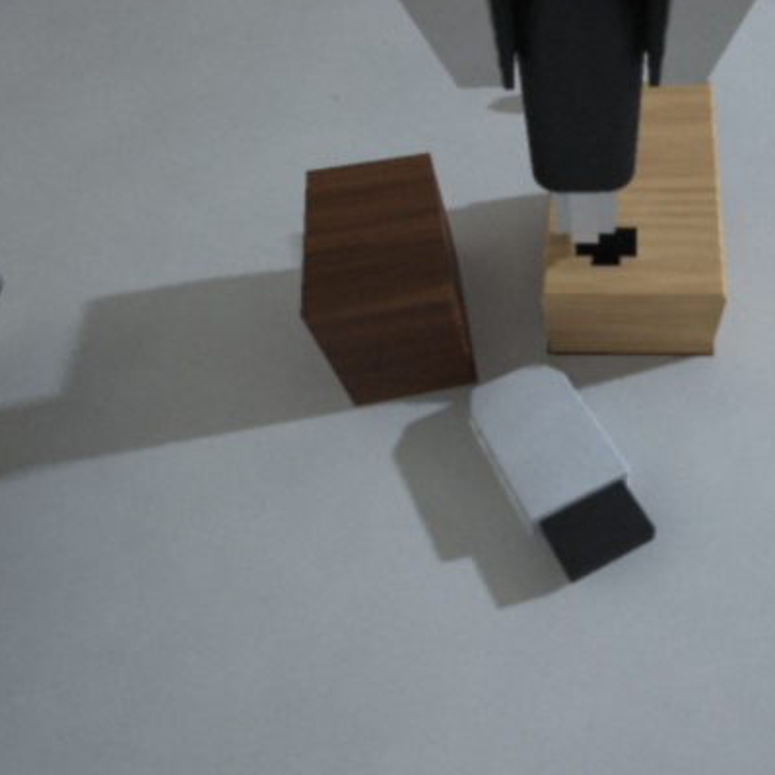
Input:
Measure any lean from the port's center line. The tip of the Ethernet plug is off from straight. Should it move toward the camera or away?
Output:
toward
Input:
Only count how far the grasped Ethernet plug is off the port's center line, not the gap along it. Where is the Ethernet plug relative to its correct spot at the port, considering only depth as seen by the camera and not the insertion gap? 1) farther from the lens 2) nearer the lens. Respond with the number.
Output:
1
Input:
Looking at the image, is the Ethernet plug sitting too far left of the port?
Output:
Yes
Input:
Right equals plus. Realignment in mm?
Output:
4.1 mm
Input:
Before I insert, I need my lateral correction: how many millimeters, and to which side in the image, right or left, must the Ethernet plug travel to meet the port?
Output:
4.1 mm, right
